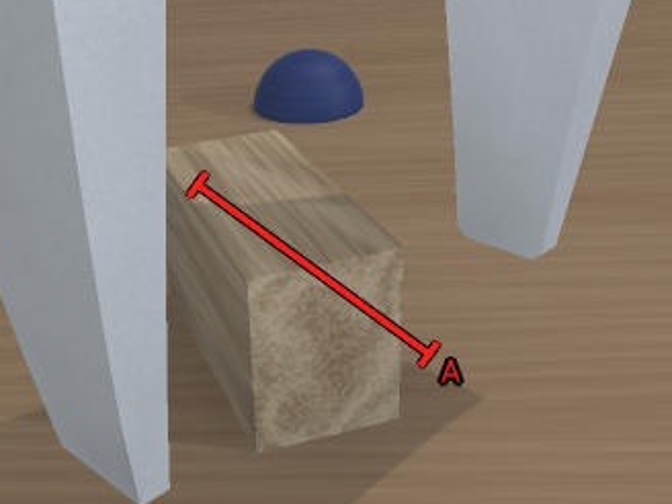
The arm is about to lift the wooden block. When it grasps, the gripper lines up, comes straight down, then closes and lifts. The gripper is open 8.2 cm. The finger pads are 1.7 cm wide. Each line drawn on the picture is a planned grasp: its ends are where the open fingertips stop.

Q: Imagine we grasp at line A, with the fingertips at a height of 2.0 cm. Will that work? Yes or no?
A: Yes
